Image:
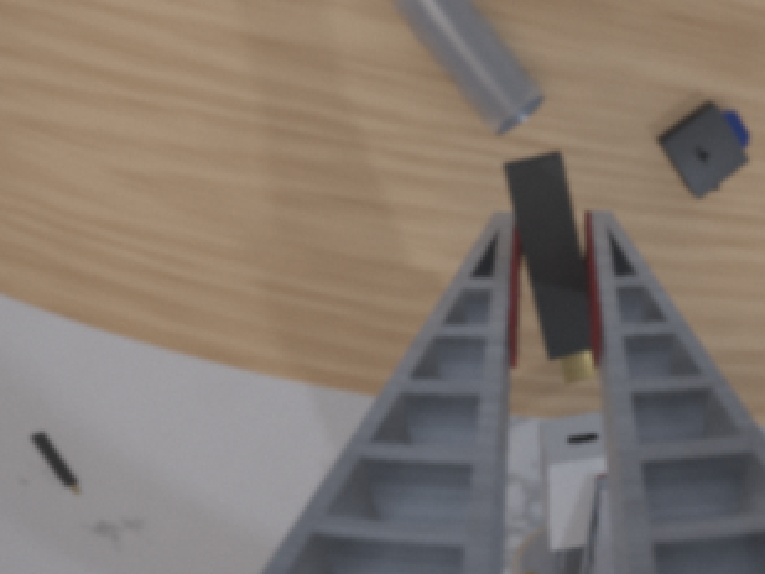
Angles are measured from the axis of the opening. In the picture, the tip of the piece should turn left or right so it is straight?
left
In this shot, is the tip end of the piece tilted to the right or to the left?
It's tilted to the right.
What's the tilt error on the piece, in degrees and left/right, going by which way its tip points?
11.0° right
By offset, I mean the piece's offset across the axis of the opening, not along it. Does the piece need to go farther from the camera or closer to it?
Farther from the camera, by 9 mm.
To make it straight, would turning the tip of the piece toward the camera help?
No
